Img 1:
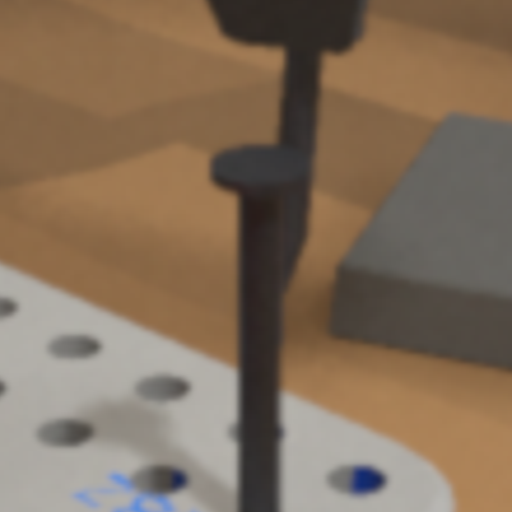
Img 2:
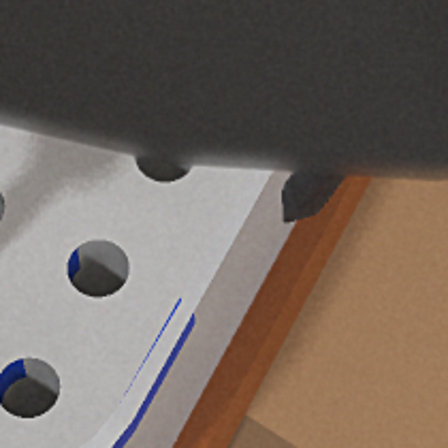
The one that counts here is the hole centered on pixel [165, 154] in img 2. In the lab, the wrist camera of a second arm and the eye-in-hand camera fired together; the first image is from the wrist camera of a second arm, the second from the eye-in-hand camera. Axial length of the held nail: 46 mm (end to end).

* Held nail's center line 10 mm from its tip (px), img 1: [293, 177]
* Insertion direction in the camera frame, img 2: [-0.10, 0.34, 0.94]
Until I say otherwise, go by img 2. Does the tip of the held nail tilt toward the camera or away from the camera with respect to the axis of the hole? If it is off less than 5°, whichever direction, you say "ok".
ok
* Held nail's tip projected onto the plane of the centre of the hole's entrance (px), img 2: [283, 248]
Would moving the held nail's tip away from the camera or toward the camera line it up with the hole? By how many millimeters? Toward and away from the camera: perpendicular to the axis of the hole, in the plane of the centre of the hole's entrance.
7.7 mm away
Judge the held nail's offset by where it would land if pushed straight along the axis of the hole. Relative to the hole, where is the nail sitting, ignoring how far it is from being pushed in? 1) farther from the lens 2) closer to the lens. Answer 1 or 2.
2
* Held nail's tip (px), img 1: [284, 292]
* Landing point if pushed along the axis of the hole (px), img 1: [284, 352]
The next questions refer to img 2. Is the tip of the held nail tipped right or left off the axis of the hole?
Left
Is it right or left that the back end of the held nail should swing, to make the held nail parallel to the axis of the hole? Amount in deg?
12.8° left
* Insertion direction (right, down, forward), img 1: [0.02, 0.91, 0.41]
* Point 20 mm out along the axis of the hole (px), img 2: [160, 37]
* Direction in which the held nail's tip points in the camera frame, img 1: [-0.07, 0.97, 0.21]
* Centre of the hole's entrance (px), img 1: [162, 388]
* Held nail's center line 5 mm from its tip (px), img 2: [303, 196]
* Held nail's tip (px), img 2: [285, 220]
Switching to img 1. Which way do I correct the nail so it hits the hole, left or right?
left
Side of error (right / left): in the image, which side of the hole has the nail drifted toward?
Right
